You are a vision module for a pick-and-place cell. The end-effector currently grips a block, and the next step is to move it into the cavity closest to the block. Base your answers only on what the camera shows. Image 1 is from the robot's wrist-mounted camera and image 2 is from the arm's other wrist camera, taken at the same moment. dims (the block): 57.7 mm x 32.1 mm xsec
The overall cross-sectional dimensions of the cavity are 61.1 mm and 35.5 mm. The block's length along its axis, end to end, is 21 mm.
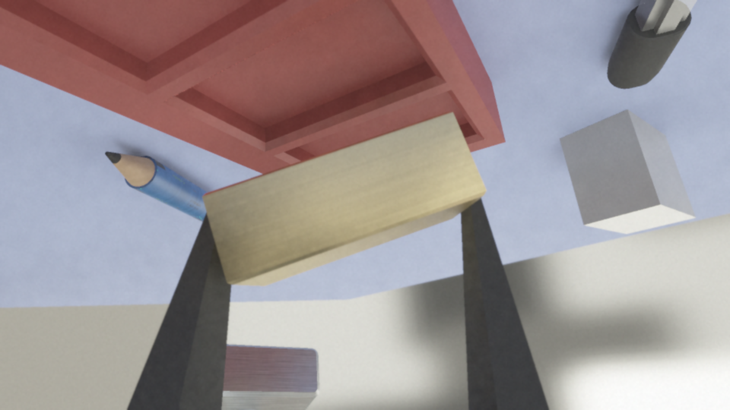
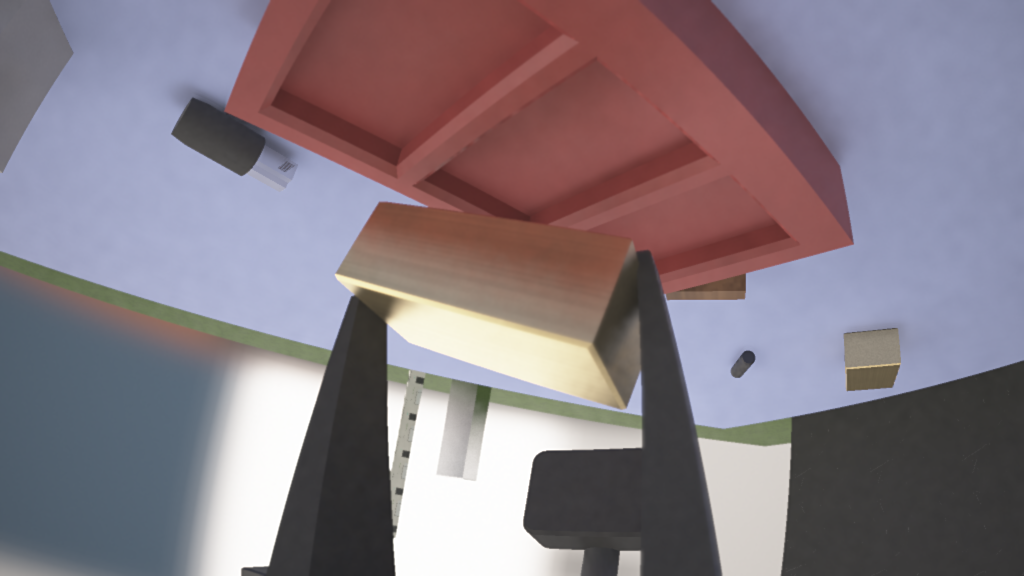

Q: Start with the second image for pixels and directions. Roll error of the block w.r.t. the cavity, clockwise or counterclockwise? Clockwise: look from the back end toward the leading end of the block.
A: clockwise
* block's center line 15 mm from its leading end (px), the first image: (353, 225)
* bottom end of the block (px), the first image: (333, 170)
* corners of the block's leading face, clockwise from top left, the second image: (384, 201), (630, 238), (653, 321), (445, 273)
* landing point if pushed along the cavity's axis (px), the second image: (530, 171)
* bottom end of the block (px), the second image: (516, 259)
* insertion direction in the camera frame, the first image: [-0.10, -0.94, 0.31]
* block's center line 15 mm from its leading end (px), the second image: (487, 320)
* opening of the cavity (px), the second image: (553, 173)
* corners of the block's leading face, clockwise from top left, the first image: (205, 193), (448, 111), (426, 154), (243, 217)
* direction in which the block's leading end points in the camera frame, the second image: [0.40, -0.84, 0.36]
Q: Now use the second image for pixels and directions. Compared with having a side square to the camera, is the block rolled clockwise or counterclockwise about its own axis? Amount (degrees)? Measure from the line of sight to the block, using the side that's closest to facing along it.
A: 33 degrees counterclockwise
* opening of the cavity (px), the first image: (307, 92)
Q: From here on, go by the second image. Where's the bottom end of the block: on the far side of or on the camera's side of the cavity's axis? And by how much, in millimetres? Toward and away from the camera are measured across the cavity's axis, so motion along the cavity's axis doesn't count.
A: 0.5 mm to the far side
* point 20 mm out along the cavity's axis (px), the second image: (543, 249)
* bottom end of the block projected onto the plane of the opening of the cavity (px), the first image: (326, 93)
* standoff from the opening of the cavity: 22.9 mm
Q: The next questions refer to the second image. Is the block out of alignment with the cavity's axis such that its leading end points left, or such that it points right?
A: right
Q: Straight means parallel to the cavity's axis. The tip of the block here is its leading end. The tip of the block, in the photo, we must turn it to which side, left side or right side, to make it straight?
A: left
